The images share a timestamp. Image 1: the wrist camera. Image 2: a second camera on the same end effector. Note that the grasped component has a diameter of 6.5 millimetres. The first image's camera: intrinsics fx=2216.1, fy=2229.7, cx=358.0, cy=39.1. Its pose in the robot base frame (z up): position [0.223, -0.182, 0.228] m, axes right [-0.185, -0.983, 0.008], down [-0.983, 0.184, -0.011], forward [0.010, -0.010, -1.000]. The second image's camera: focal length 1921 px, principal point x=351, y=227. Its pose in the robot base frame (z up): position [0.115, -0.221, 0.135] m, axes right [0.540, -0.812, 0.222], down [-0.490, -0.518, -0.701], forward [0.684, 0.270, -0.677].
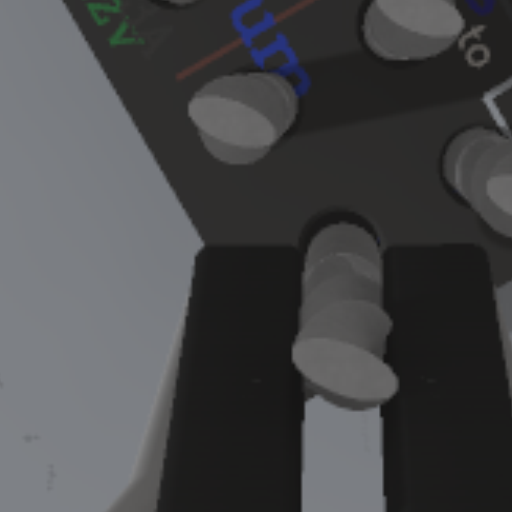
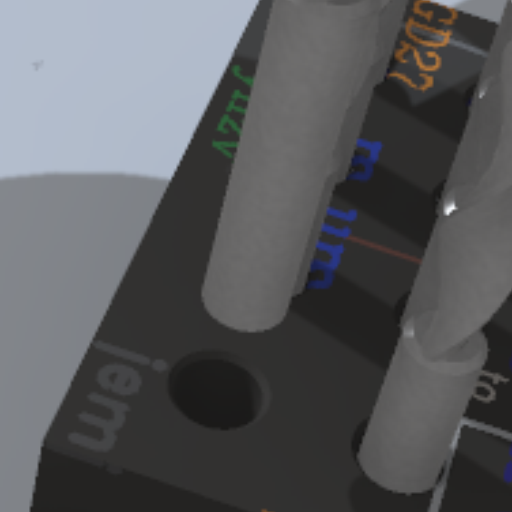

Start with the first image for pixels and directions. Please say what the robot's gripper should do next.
It's lined up and straight, so push it straight in.
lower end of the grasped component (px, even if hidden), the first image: x=343, y=259
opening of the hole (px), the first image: x=341, y=249
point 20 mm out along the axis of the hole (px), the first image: x=341, y=269
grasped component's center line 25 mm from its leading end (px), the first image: x=343, y=289
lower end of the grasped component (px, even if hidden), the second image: x=243, y=304
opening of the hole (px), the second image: x=219, y=389
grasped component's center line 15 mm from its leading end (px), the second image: x=282, y=160
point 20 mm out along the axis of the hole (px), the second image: x=268, y=209
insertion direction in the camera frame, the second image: [-0.22, 0.70, 0.68]
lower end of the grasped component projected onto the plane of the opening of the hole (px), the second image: x=219, y=391
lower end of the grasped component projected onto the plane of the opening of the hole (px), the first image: x=343, y=250
